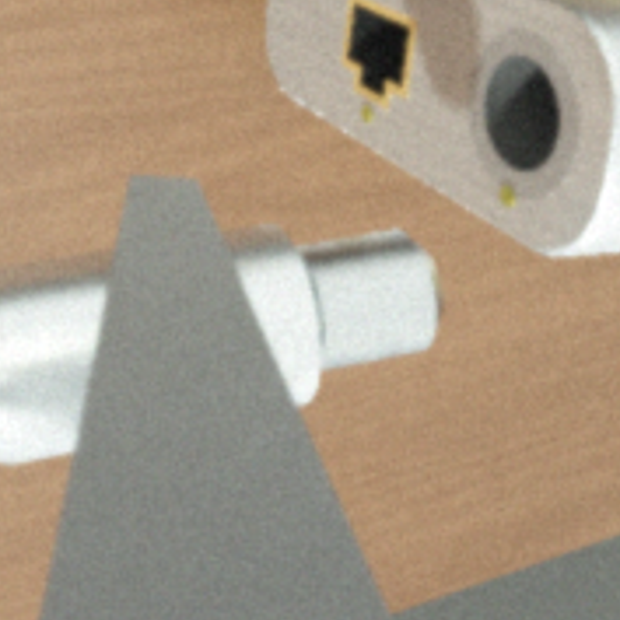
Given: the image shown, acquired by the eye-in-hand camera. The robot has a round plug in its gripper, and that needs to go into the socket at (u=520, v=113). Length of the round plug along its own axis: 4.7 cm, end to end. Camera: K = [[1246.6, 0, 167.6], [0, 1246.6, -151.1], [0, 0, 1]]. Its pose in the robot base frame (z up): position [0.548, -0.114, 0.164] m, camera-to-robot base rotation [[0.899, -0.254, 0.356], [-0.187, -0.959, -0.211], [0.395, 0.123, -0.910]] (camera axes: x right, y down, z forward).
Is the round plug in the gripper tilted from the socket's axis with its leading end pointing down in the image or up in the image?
Up
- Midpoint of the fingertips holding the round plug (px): (152,311)
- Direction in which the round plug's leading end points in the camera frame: [0.95, -0.06, 0.29]
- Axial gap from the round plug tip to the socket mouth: 11.4 mm
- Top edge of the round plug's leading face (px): (415,244)
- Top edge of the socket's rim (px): (513,55)
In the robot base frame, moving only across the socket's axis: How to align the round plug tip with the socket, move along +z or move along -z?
-z
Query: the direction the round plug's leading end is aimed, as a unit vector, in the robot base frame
[0.98, -0.18, 0.10]
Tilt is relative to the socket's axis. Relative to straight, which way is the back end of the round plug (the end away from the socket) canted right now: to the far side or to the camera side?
Far side
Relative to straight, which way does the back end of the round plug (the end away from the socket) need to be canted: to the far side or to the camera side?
Camera side
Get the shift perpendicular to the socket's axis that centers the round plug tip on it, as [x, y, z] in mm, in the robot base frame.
[5.0, 14.7, -3.0]
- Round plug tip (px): (422,286)
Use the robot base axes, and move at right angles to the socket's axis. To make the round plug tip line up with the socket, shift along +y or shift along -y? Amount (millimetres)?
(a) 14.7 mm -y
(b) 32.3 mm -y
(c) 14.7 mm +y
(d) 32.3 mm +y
c
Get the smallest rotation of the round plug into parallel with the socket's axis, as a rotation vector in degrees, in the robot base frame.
[2, 6, -8]
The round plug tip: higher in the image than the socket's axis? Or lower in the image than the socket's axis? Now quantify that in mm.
15.5 mm lower
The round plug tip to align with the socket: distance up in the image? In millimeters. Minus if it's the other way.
15.5
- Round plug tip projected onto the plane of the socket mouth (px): (519,278)
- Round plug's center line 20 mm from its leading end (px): (221,323)
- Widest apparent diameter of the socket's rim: 118 px
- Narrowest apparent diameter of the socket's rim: 76 px
